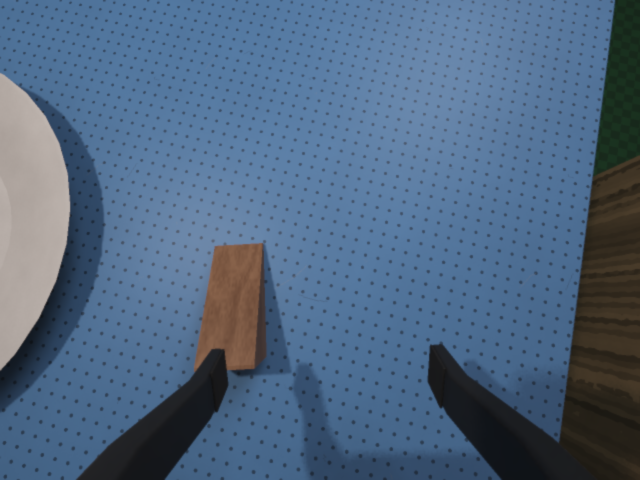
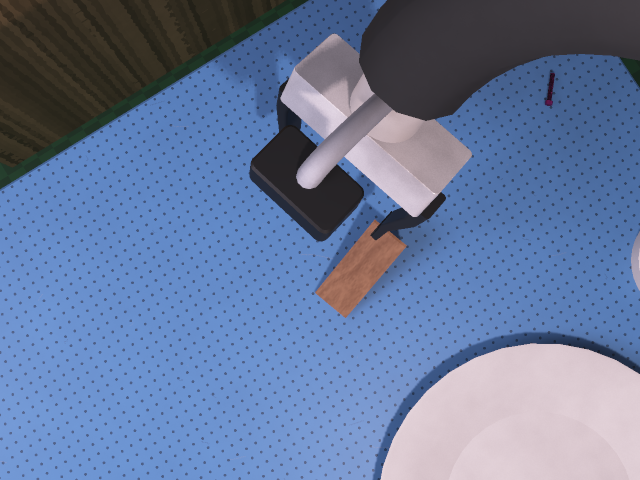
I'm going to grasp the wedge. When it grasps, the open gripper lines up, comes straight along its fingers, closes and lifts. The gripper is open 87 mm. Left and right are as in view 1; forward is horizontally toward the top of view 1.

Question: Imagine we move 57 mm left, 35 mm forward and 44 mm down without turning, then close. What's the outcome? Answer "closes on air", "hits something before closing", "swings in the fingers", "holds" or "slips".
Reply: holds

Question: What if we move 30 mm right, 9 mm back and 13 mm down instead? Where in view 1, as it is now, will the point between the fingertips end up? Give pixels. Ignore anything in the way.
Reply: [392, 380]

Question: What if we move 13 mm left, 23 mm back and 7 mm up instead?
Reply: [295, 430]

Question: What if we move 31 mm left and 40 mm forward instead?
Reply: [258, 273]

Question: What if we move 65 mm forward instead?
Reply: [326, 218]

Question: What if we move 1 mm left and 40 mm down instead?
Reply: [324, 350]

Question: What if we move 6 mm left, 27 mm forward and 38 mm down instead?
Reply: [316, 301]

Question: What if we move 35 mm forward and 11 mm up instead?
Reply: [326, 283]
